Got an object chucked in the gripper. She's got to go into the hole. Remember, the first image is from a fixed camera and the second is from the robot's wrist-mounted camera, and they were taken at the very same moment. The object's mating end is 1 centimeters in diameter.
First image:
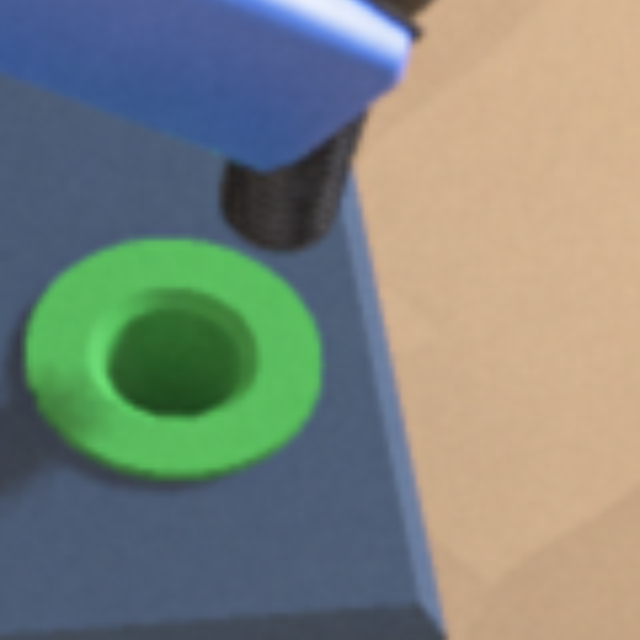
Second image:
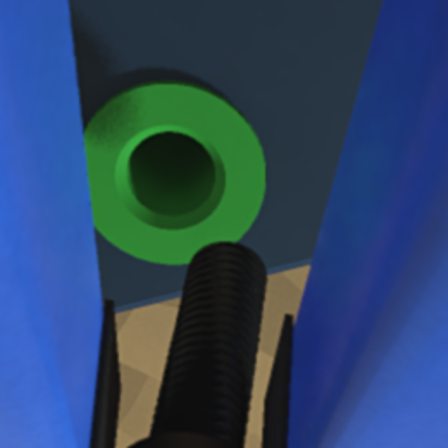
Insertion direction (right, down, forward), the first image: [0.01, 0.68, 0.74]
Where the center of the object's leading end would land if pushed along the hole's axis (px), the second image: (229, 228)
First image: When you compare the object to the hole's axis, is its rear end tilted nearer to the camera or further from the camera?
Nearer
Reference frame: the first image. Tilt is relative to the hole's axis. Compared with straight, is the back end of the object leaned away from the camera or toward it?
Toward the camera
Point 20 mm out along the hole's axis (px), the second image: (159, 257)
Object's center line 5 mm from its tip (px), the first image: (286, 170)
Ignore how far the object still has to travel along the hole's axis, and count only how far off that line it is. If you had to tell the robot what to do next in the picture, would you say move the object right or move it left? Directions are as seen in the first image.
I'd say move it left.
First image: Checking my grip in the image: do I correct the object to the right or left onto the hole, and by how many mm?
Left, 7.2 mm
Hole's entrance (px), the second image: (170, 179)
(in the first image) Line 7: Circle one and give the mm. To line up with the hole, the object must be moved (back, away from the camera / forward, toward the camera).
Forward, toward the camera, 6.9 mm
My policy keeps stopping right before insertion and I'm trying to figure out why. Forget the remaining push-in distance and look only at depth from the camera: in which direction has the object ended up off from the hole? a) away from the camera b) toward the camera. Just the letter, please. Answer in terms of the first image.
a
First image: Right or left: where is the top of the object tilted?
right
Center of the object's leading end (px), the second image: (227, 273)
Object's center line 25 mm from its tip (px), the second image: (201, 414)
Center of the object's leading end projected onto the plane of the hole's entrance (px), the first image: (267, 296)
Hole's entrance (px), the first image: (173, 354)
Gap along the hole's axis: 11.7 mm
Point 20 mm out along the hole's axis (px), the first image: (186, 197)
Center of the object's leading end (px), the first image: (276, 204)
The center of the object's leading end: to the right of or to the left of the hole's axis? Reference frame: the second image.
Right
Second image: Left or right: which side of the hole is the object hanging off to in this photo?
right
